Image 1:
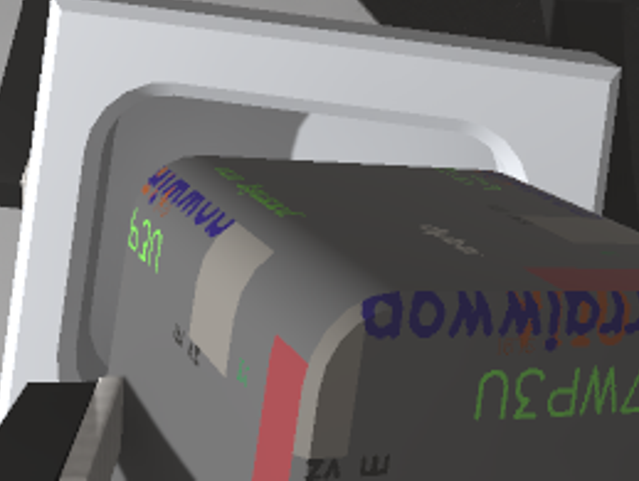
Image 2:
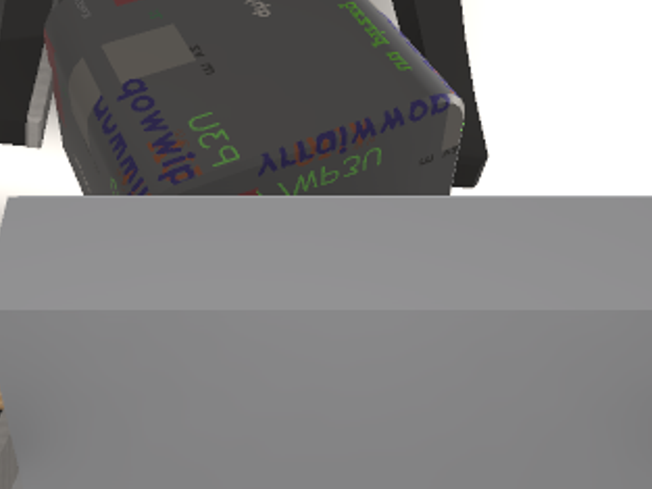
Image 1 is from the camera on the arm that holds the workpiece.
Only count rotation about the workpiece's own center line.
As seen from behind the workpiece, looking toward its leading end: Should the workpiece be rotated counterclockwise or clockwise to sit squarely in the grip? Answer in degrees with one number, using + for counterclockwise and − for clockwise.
9
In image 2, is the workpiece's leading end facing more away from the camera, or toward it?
toward
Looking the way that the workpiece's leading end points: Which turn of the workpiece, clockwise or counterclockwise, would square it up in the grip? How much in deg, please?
9° counterclockwise
